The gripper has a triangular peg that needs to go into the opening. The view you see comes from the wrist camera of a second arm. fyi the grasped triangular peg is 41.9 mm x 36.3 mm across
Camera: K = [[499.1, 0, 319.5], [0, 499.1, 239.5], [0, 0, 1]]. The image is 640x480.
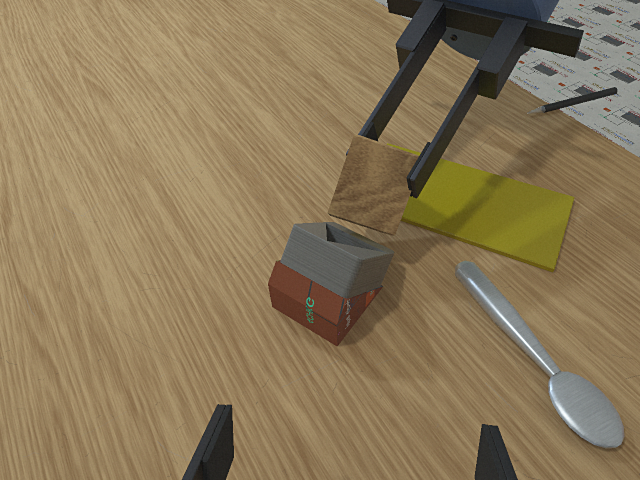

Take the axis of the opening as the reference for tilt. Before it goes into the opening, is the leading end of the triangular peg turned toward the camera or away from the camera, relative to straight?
toward
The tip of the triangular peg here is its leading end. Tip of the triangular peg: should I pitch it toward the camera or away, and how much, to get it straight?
Away, 3°
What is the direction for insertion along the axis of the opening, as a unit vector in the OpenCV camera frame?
[-0.35, 0.91, 0.24]
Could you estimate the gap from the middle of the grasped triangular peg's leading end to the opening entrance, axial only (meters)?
0.0082
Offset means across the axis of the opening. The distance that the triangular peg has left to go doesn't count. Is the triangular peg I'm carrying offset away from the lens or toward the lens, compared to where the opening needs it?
It's offset away from the lens.
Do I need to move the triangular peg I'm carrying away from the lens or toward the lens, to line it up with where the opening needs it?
I need to move it toward the lens.
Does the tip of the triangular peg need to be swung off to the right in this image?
No.
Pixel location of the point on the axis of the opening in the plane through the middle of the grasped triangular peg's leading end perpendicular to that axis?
[351, 225]
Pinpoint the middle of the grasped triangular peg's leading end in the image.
[358, 222]
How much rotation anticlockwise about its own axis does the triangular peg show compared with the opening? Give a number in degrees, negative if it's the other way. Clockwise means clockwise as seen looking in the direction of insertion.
-29
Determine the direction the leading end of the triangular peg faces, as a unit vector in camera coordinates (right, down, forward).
[-0.32, 0.93, 0.19]
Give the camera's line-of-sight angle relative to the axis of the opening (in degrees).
77
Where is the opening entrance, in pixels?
[346, 238]
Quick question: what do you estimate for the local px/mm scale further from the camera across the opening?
0.4
